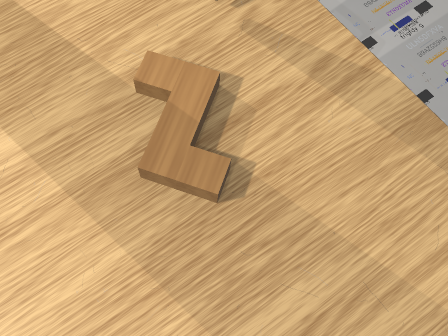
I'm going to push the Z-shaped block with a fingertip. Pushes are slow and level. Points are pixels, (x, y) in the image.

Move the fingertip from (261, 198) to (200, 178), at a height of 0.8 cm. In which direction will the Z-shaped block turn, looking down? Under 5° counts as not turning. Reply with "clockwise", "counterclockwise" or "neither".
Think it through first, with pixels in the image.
In the image, it goes mostly left.
The center of mass is at (181, 123).
The push's line passes below the center of mass.
Pushing left, below the center of mass, turns it clockwise.
Answer: clockwise
